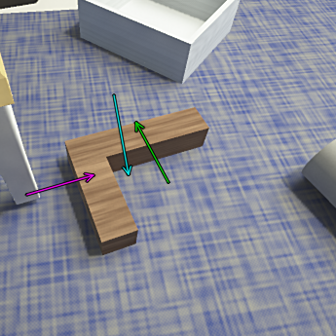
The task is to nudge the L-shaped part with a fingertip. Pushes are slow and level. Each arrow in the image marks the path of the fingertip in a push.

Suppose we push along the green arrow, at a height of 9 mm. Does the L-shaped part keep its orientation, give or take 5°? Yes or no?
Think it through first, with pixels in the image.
The push goes from (168, 182) to (136, 122).
In the image, it goes mostly up.
The center of mass is at (126, 163).
The push's line passes right of the center of mass.
Pushing up, right of the center of mass, turns it counterclockwise.
Answer: No
